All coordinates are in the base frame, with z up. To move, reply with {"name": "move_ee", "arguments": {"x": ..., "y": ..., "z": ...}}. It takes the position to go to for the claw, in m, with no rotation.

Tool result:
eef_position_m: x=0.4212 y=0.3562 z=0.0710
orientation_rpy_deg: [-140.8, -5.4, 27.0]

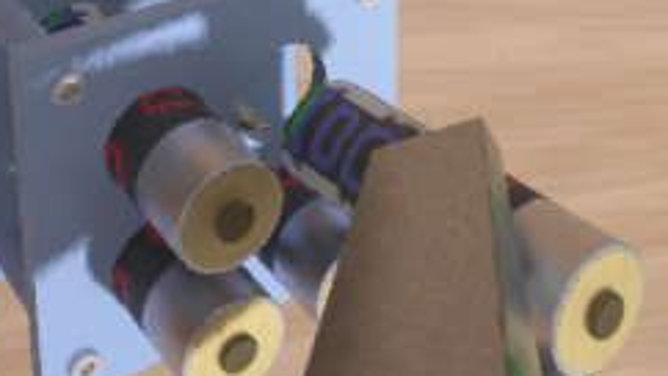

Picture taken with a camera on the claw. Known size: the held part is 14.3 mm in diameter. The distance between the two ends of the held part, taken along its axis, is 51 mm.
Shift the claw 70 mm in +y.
{"name": "move_ee", "arguments": {"x": 0.4212, "y": 0.4262, "z": 0.0710}}
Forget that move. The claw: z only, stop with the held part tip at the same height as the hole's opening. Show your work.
Now at x=0.4212 y=0.3562 z=0.0710
Move by x=0.0000 y=0.0000 z=-0.0110
x: 0.4212 + 0.0000 = 0.4212
y: 0.3562 + 0.0000 = 0.3562
z: 0.0710 - 0.0110 = 0.0600
So: {"name": "move_ee", "arguments": {"x": 0.4212, "y": 0.3562, "z": 0.0600}}
